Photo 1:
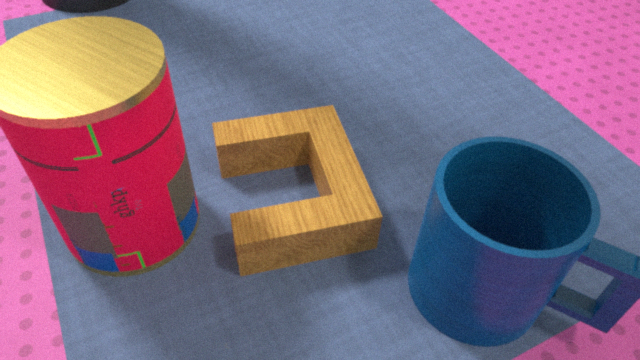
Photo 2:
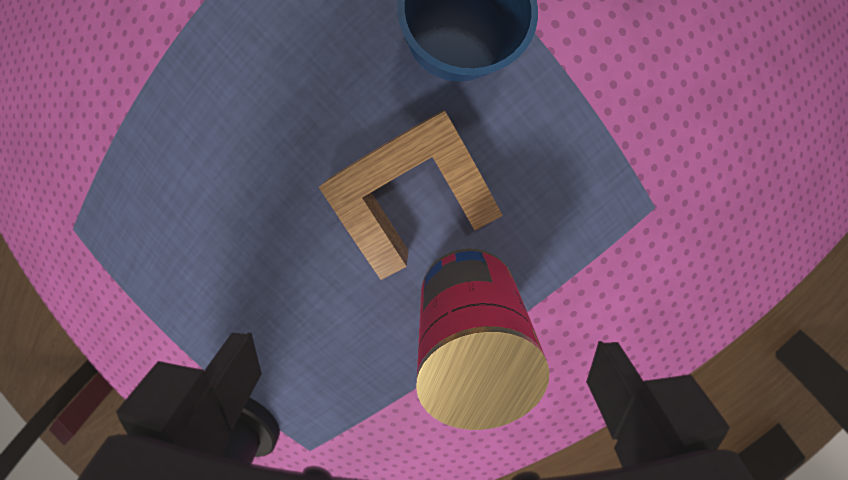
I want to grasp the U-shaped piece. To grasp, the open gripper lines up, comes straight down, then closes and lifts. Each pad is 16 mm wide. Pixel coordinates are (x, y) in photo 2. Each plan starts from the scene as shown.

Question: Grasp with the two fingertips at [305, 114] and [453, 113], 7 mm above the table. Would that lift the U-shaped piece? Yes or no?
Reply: No

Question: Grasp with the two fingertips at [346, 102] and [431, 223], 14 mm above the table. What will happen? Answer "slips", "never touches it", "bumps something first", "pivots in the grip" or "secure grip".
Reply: secure grip

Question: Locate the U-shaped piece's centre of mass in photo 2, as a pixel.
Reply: [406, 186]

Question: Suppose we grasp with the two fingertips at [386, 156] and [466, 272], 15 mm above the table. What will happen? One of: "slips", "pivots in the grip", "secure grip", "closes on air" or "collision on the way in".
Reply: collision on the way in

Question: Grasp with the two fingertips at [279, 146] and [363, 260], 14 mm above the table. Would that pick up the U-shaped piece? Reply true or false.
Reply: false

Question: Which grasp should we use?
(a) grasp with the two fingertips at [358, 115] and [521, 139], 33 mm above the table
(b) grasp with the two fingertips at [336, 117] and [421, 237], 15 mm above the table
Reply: (b)

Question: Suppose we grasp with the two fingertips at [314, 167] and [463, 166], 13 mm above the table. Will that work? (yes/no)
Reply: no
